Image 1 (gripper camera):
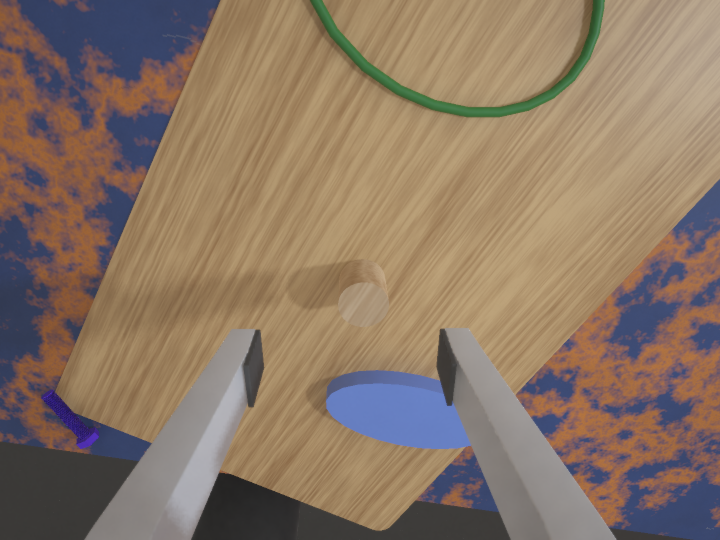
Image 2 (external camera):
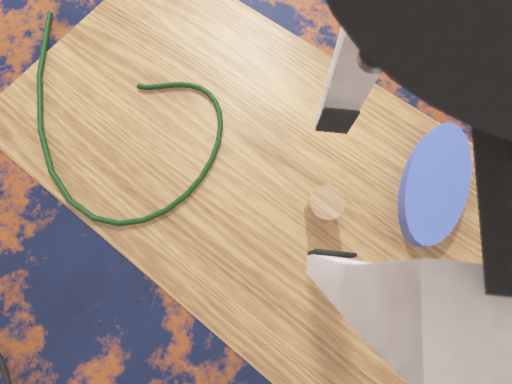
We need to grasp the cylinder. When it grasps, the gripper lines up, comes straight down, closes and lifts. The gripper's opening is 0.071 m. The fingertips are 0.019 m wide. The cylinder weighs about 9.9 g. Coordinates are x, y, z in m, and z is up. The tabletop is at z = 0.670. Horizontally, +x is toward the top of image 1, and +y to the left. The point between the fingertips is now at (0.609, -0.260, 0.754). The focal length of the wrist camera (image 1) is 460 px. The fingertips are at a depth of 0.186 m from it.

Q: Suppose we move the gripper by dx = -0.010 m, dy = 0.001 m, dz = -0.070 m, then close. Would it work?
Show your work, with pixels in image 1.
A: Open fingertips: (283, 289) and (412, 289)
Their height above the table: 0.014 m
Way in: clear.
The fingers overlap it by 0.015 m from their tips.
Width at the pads: 0.026 m
Once gripped, the pads press on it head-on.
Weight: about 9.9 g
Center of mass: (362, 292), 0.001 m horizontally from the middle of where it's gripped
The pads can hold that.
Answer: Yes
